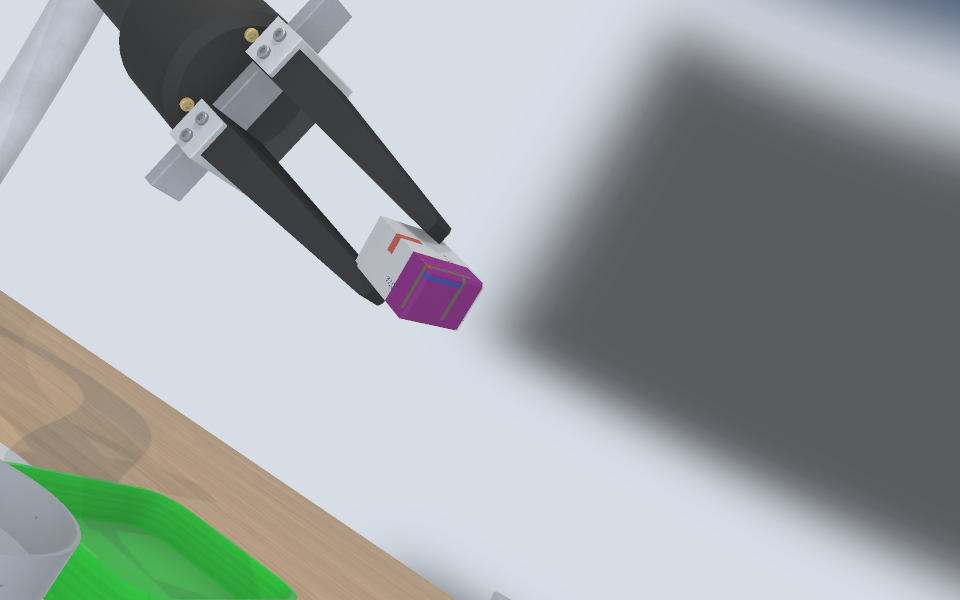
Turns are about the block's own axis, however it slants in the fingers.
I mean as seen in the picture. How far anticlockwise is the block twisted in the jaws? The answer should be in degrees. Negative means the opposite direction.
18
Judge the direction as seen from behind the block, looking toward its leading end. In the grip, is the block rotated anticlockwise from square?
No
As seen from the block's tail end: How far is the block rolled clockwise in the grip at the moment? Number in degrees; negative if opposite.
18
